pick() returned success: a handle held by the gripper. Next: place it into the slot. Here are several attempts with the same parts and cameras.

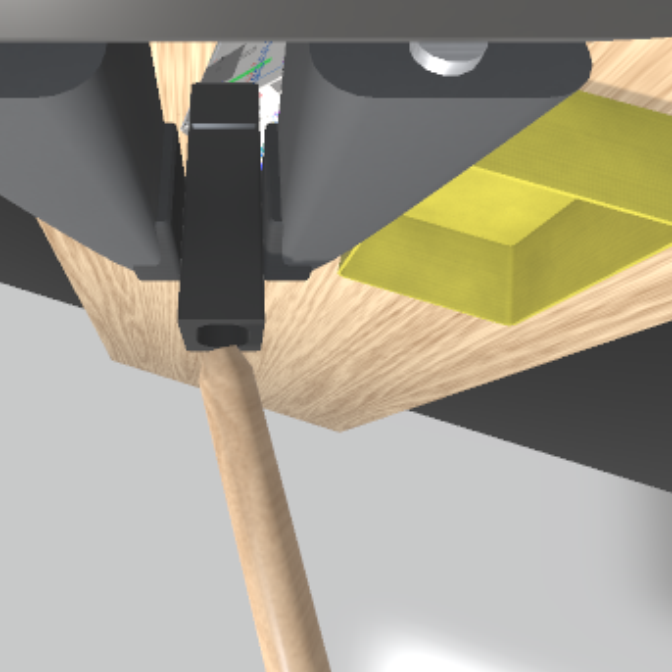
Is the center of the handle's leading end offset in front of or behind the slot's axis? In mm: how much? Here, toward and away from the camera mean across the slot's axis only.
behind, 0.8 mm
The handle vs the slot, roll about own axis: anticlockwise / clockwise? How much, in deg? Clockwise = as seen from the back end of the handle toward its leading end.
anticlockwise, 27°
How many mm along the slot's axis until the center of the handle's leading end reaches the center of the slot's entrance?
1.8 mm

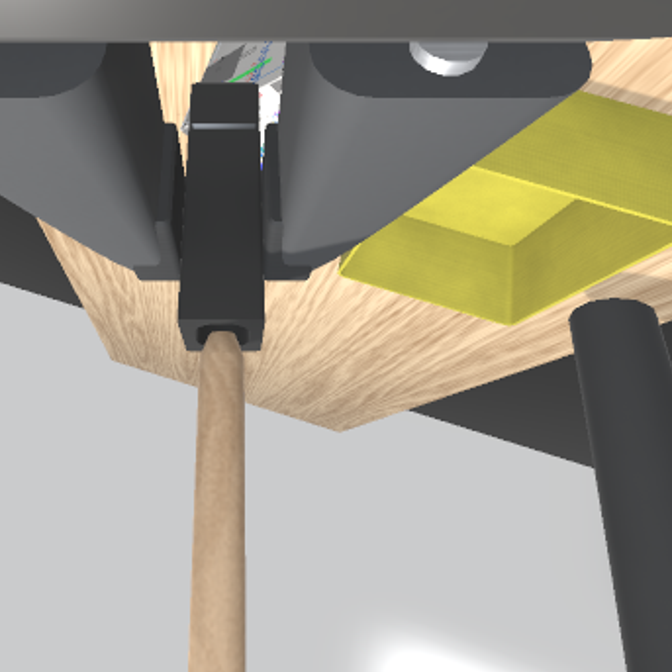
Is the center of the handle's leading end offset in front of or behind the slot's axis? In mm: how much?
0.0 mm
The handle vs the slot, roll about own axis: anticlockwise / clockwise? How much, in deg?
0°
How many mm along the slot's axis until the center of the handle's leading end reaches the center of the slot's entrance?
0.1 mm

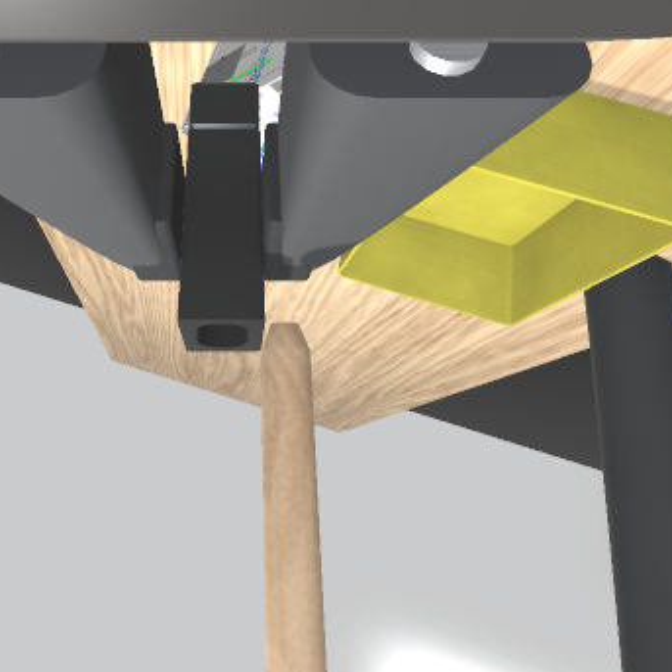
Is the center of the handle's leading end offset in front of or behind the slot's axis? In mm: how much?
in front, 6.9 mm
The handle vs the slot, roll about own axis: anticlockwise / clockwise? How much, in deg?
0°
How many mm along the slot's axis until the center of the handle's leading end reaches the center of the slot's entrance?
0.6 mm

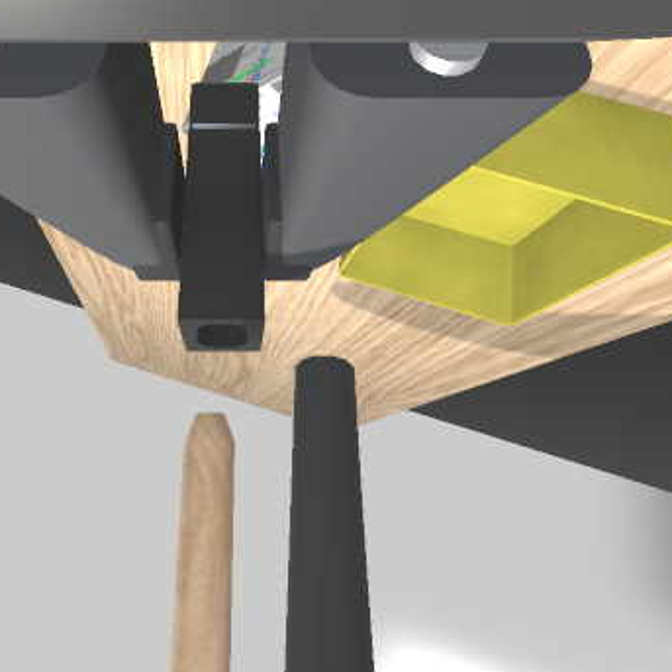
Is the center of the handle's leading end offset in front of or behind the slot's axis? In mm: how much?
behind, 1.7 mm
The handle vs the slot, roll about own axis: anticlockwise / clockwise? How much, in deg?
clockwise, 13°
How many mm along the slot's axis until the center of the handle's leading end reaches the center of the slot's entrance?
11.9 mm

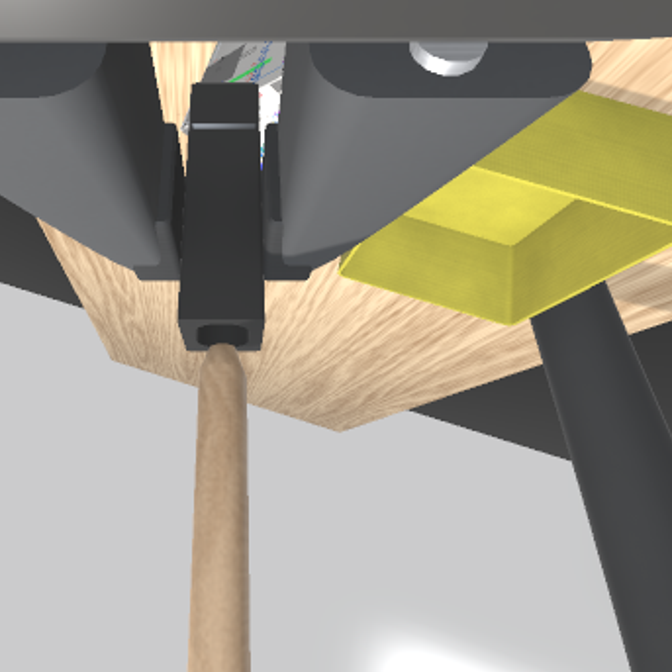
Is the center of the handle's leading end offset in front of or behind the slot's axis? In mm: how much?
behind, 2.8 mm
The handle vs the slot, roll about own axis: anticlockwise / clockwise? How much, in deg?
anticlockwise, 9°
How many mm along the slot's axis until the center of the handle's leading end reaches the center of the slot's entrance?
1.6 mm

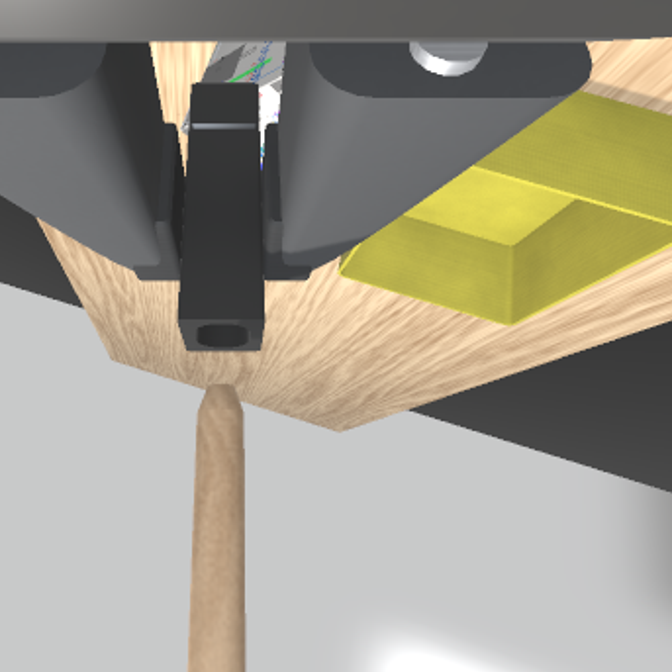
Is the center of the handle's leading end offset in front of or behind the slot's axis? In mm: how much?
0.0 mm
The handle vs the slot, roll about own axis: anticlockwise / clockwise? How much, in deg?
0°
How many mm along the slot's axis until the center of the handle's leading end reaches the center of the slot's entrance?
8.3 mm

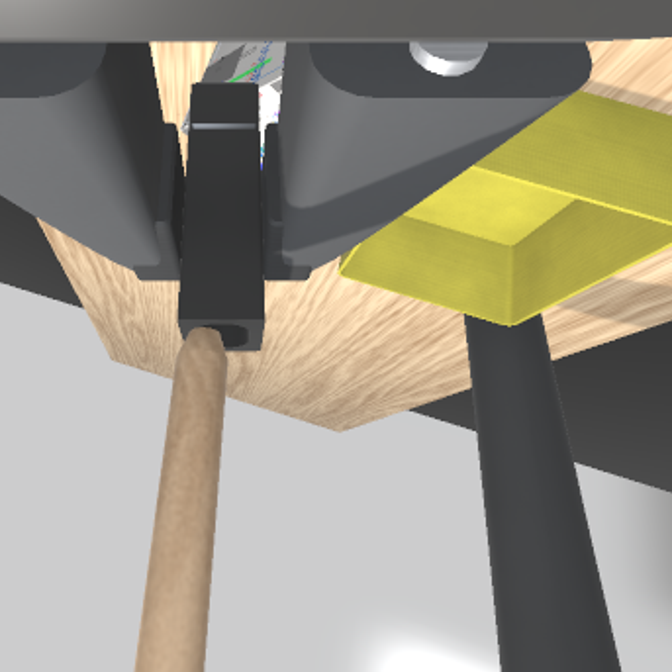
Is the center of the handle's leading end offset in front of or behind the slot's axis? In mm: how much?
in front, 10.4 mm
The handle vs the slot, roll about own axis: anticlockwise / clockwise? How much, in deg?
clockwise, 4°
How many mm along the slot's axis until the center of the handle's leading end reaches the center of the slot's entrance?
3.2 mm

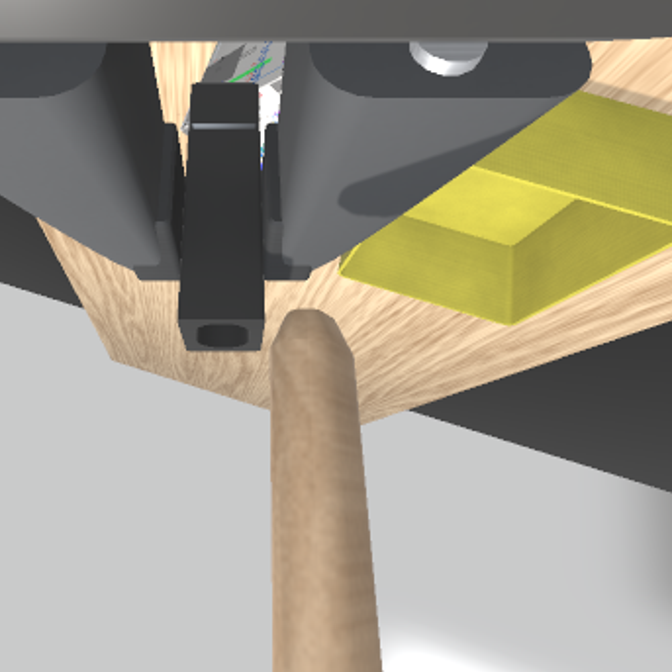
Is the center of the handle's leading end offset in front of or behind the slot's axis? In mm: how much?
in front, 26.3 mm
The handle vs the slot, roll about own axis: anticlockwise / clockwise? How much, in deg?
anticlockwise, 36°
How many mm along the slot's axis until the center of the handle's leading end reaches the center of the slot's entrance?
6.1 mm
